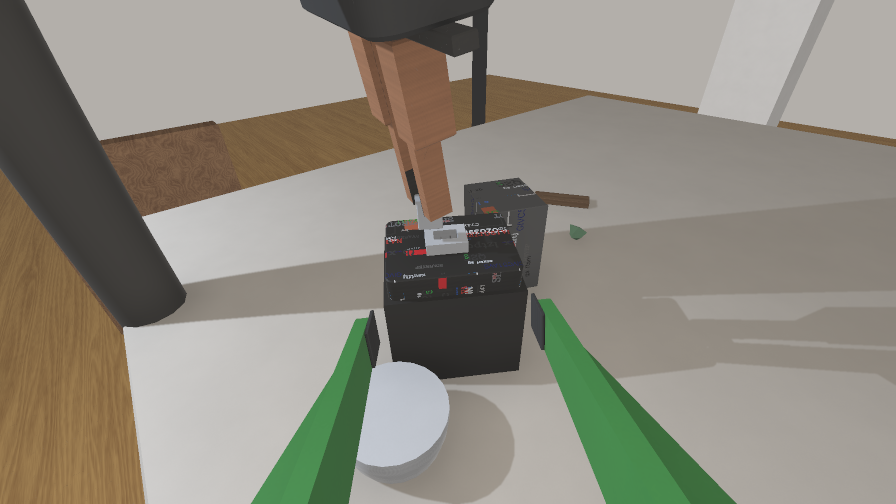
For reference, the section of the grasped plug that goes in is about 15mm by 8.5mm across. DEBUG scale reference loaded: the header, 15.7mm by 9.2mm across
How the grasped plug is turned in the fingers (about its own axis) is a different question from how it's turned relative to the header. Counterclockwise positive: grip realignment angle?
+25°

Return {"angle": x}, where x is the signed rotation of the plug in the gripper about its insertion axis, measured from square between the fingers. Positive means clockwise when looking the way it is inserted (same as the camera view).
{"angle": 25}

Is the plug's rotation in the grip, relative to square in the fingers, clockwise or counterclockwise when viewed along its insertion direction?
Clockwise

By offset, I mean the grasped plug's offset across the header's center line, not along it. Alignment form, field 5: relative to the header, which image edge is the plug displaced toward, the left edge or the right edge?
Left edge

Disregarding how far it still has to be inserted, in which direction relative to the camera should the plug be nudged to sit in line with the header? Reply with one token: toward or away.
away

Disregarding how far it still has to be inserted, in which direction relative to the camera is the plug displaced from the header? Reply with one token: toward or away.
toward

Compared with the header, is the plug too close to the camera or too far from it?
Too close
